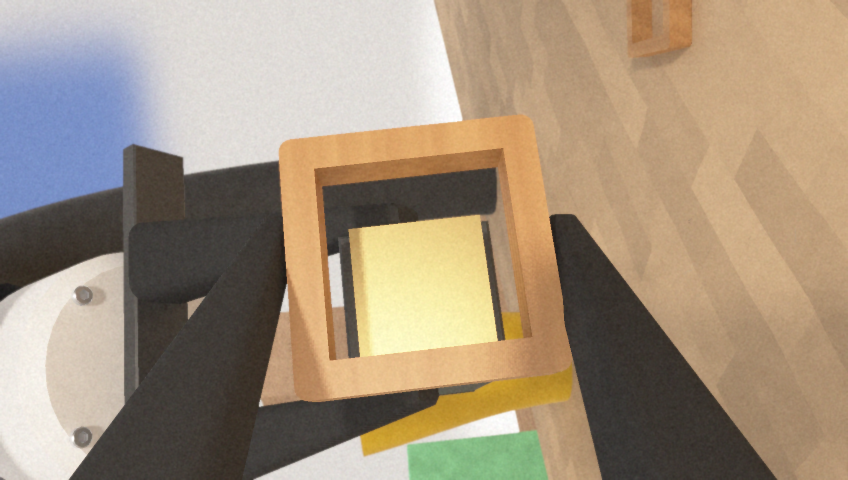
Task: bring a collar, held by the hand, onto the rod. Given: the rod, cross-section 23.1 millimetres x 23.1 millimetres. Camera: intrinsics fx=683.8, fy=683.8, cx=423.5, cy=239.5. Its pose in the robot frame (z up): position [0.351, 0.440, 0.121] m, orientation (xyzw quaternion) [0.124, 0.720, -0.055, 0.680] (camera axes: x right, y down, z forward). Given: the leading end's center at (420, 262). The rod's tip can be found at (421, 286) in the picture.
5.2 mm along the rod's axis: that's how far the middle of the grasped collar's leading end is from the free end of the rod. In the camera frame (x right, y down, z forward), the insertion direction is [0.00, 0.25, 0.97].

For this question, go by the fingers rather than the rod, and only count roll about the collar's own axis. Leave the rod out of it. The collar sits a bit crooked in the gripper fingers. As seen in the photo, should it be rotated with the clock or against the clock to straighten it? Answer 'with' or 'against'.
with
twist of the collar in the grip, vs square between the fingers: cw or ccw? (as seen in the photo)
ccw
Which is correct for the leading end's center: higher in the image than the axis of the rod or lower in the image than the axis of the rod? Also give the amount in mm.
Higher, 3.1 mm
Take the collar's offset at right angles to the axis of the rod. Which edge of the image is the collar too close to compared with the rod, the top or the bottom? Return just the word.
top
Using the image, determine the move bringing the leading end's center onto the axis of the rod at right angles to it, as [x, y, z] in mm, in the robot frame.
[0.0, 3.1, 0.0]
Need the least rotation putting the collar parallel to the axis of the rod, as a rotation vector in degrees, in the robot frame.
[0, 0, 0]
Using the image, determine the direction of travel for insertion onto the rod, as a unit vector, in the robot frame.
[1.00, 0.00, -0.04]
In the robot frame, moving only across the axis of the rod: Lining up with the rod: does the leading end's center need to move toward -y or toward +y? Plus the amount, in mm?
+y, 3.1 mm
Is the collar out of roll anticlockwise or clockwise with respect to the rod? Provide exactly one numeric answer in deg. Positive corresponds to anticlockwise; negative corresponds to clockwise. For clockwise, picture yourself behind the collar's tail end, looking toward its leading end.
0
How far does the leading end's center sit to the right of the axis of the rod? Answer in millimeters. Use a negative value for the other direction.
-0.3
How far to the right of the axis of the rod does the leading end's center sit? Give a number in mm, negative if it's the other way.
-0.3
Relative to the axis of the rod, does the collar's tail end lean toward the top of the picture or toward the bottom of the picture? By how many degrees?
0°
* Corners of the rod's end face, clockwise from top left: (348, 229), (479, 214), (498, 346), (360, 362)
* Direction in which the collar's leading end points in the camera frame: [0.00, 0.25, 0.97]
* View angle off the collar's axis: 13°
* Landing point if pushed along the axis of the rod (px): (420, 269)
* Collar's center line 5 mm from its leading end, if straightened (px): (420, 255)
